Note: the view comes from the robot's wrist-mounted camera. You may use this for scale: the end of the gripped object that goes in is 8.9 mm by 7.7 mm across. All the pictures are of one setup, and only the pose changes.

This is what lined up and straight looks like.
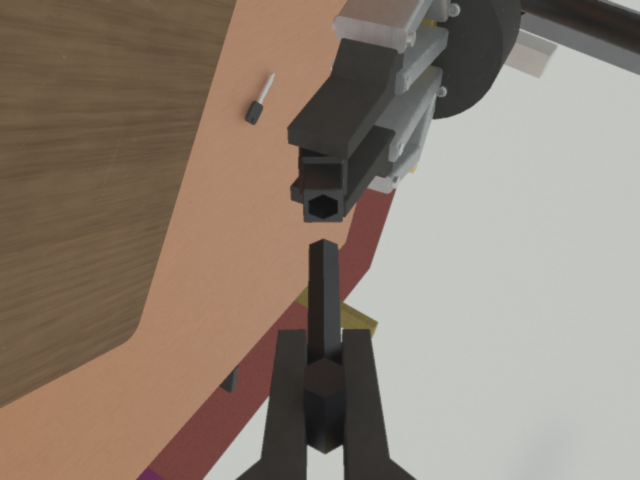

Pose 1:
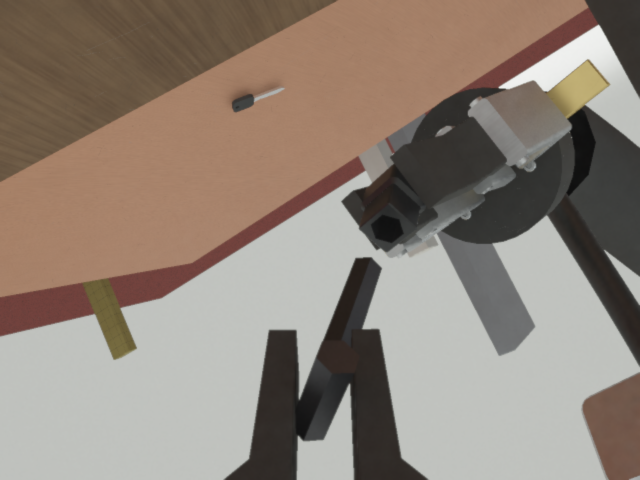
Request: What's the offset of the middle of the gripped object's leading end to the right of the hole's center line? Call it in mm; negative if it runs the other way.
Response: -2.8
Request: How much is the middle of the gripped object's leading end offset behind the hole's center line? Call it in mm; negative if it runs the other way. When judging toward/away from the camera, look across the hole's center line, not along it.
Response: 5.2
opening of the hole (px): [387, 229]
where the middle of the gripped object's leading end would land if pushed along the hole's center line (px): [374, 241]
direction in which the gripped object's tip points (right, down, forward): [0.27, -0.55, 0.79]

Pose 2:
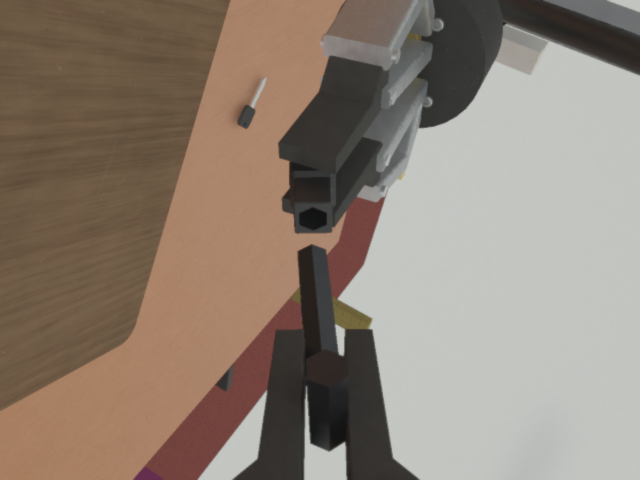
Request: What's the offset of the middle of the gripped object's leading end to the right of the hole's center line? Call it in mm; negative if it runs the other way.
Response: -0.5
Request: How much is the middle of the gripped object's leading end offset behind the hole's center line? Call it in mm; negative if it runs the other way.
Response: -6.2
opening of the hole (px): [313, 219]
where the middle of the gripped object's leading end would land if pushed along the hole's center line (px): [311, 203]
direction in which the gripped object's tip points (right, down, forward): [-0.07, -0.66, 0.75]

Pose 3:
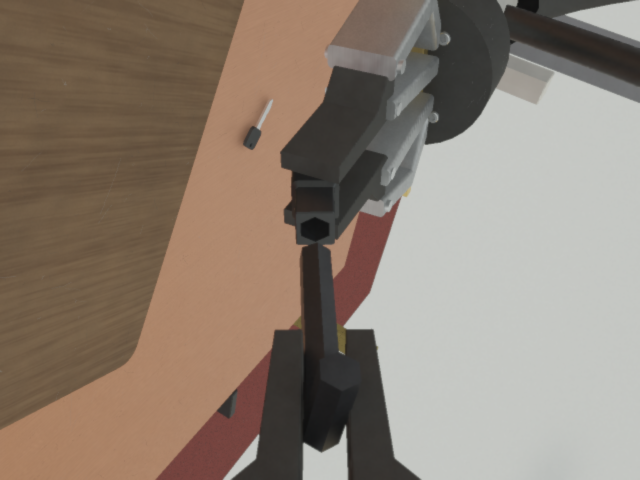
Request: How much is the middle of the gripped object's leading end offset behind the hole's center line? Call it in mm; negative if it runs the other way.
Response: -4.7
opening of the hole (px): [315, 229]
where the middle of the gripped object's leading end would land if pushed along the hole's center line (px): [315, 217]
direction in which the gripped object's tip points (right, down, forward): [-0.04, -0.68, 0.74]

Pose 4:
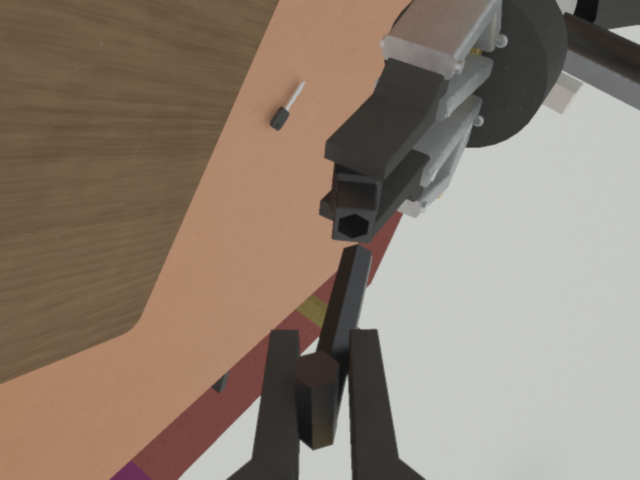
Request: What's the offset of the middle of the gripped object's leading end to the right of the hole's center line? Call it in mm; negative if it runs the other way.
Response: 1.6
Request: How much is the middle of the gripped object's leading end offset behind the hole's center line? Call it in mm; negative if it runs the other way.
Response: 0.0
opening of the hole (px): [353, 226]
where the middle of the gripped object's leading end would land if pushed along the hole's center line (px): [359, 226]
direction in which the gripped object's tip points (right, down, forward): [0.21, -0.66, 0.72]

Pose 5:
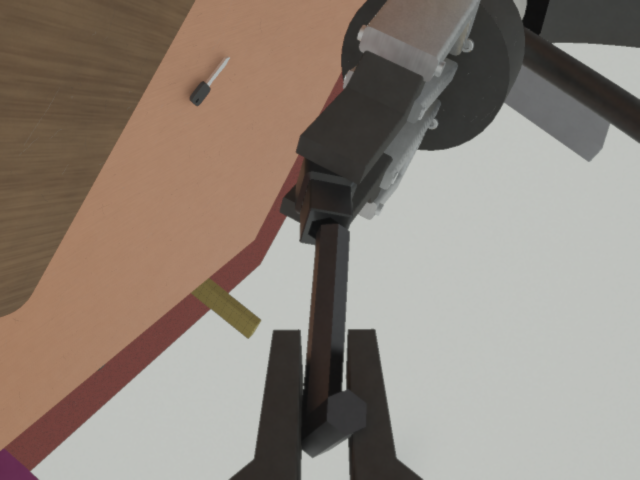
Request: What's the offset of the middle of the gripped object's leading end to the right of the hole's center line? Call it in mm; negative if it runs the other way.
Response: 2.0
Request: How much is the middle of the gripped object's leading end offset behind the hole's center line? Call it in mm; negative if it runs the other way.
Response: -1.5
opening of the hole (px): [325, 230]
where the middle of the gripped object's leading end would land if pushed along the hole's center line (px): [333, 226]
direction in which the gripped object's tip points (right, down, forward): [0.07, -0.86, 0.51]

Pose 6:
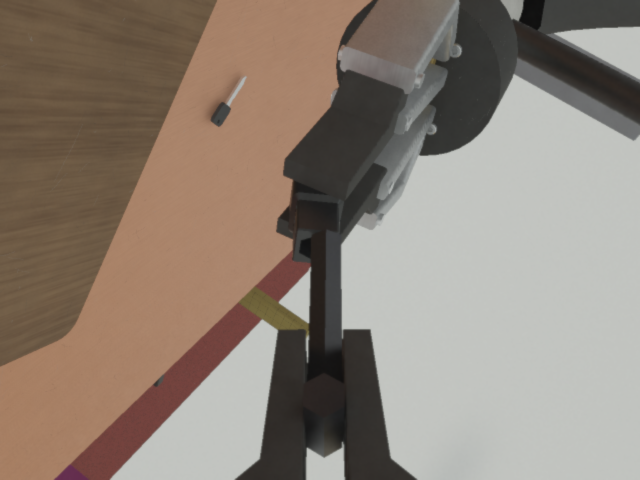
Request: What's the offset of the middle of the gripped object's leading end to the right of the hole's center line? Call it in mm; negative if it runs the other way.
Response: 2.9
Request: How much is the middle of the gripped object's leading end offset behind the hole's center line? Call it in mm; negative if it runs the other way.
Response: -5.8
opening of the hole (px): [315, 248]
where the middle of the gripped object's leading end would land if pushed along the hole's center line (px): [326, 232]
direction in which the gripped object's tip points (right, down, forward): [0.02, -0.80, 0.60]

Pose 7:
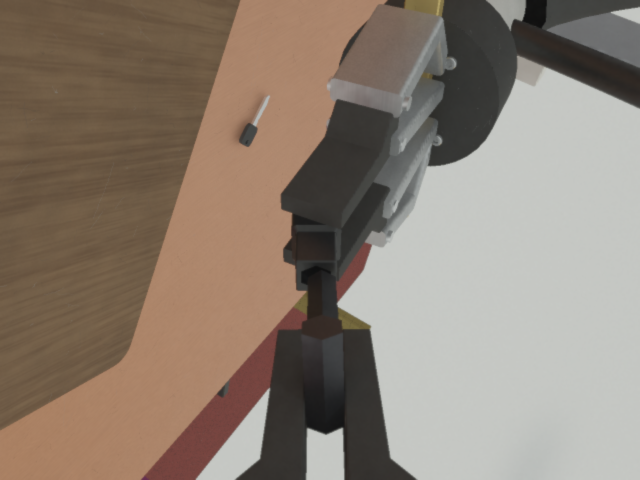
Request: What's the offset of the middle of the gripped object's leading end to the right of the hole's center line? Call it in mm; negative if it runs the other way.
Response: 1.7
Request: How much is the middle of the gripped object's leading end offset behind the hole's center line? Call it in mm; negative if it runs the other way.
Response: -0.5
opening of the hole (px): [316, 277]
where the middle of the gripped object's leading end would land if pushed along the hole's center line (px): [322, 276]
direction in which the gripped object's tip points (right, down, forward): [-0.01, -0.42, 0.91]
